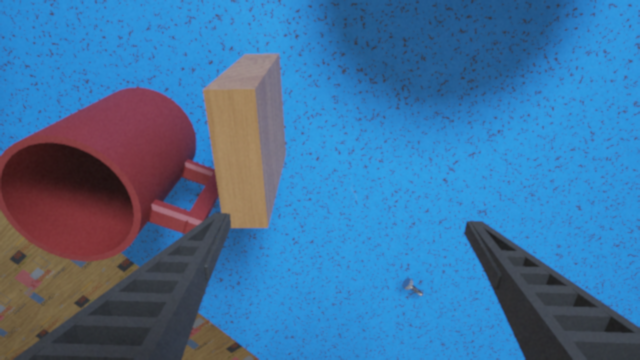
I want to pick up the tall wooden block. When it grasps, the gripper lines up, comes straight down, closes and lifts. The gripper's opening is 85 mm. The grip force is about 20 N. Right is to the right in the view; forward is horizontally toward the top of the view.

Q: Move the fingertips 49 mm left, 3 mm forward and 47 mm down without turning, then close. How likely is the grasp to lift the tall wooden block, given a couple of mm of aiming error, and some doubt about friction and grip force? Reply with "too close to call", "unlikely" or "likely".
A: too close to call

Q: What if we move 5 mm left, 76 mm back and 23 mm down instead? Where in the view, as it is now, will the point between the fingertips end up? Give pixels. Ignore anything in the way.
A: [330, 327]

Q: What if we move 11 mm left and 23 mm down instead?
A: [318, 193]

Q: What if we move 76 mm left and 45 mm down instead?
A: [181, 170]

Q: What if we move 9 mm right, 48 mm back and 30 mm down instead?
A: [361, 274]

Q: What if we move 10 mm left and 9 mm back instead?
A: [319, 243]

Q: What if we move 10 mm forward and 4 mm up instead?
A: [349, 203]

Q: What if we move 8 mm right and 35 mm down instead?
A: [361, 180]

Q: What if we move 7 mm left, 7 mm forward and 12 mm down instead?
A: [328, 190]
